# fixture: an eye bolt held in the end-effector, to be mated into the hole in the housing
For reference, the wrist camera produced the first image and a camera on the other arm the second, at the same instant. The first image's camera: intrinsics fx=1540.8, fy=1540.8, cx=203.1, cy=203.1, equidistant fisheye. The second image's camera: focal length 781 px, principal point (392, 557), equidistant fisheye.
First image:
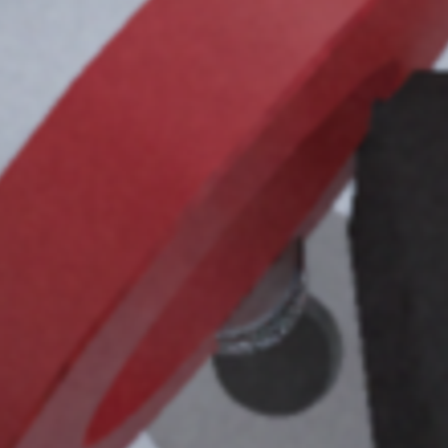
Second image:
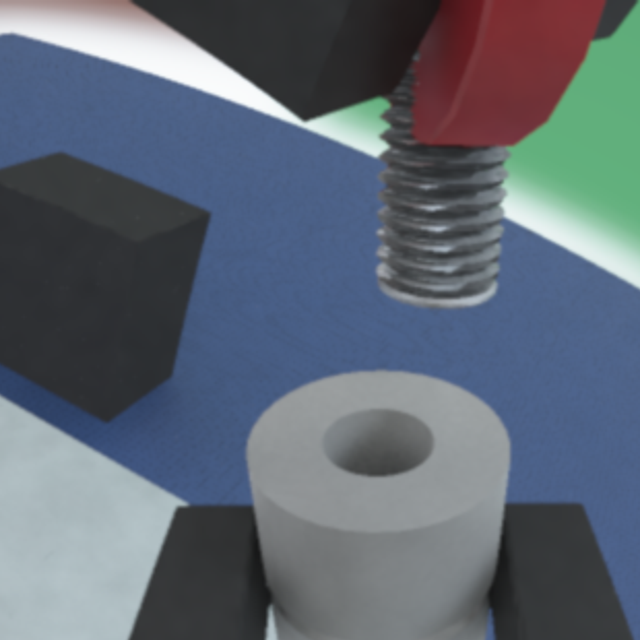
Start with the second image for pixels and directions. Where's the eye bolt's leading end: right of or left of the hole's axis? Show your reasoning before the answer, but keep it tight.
Tip at (436, 286), hole at (378, 440)
Gap along the axis ≈ 15.7 mm
Pushed straight in, it lands at (431, 439)
Its miss has a component of 52.8 px right
Scale that way ≈ 10.84 px/mm
Offset = 52.8 / 10.84 = 4.9 mm
Final answer: Right

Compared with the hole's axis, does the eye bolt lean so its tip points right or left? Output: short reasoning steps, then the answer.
Tip at (436, 286)
20 mm back along its center line: (451, 40)
If it were straight, that would be at (444, 41)
The difference has a component of 7.8 px right
At about 14.24 px/mm, that's 7.8 / 14.24 = 0.5 mm
Its tail end leans asin(0.5 / 20) = 1° that way, so its tip points left
Final answer: Left

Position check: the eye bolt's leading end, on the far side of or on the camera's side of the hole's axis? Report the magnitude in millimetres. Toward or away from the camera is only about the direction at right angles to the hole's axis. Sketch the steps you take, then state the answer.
Tip at (436, 286), hole at (378, 440)
Gap along the axis ≈ 15.7 mm
Pushed straight in, it lands at (431, 439)
Its miss has a component of 2.1 px away from the camera
Scale that way ≈ 6.52 px/mm
Offset = 2.1 / 6.52 = 0.3 mm
Final answer: 0.3 mm to the far side

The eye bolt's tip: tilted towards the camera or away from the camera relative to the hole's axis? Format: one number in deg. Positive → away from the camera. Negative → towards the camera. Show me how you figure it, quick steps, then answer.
If it were straight, the eye bolt would be seen about 64° from end-on
It's seen about 68° from end-on
Its tail end leans 68 - 64 = 4° away from the camera, so its tip points towards the camera
Final answer: -4

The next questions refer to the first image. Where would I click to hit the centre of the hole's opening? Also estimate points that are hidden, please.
(277, 351)

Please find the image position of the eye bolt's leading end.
(236, 283)

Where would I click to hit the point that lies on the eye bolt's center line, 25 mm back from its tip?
(209, 238)

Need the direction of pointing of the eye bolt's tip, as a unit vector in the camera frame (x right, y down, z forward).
[0.08, 0.15, 0.99]

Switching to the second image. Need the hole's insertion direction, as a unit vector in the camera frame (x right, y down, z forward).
[0.00, 0.70, 0.72]

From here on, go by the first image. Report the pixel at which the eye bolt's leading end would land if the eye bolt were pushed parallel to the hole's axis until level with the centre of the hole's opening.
(234, 305)

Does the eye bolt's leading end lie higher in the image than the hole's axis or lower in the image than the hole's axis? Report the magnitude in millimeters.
3.6 mm higher

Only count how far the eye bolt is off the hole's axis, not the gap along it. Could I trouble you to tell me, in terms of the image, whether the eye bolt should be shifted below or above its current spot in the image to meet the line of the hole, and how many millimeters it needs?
Below, 3.6 mm
